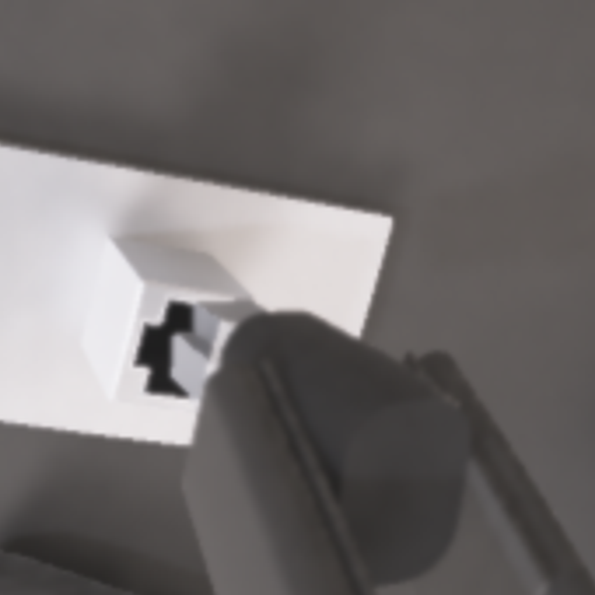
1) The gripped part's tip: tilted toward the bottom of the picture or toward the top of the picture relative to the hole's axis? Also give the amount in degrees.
5° down
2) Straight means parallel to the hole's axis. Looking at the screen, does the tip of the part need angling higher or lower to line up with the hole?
Higher
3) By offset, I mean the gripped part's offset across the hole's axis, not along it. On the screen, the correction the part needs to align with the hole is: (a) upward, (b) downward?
(b) downward
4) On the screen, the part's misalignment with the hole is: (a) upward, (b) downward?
(a) upward
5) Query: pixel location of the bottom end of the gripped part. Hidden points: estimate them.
(219, 351)
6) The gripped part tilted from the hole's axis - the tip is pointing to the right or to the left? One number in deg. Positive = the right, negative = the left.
-3
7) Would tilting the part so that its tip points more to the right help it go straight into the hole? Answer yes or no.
yes
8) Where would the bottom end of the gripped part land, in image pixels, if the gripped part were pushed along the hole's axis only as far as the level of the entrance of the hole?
(190, 315)
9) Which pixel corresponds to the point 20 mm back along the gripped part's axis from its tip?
(293, 409)
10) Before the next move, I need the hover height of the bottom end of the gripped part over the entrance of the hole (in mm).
11.8
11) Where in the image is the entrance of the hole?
(183, 350)
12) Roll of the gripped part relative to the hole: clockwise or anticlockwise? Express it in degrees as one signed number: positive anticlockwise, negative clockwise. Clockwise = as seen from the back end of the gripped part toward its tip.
10
